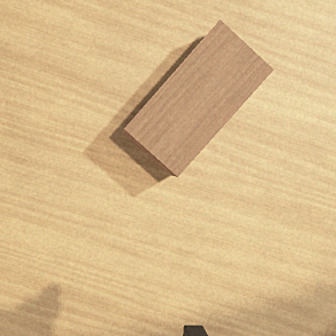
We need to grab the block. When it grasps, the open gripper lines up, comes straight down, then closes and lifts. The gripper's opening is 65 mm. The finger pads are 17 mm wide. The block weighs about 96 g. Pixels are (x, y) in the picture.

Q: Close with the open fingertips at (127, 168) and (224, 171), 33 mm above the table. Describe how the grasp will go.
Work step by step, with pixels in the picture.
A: Way in: clear.
The fingers overlap it by 3 mm from their tips.
They meet a corner or a slope.
That's too steep for friction to hold.
Answer: It slips out as the fingers close.
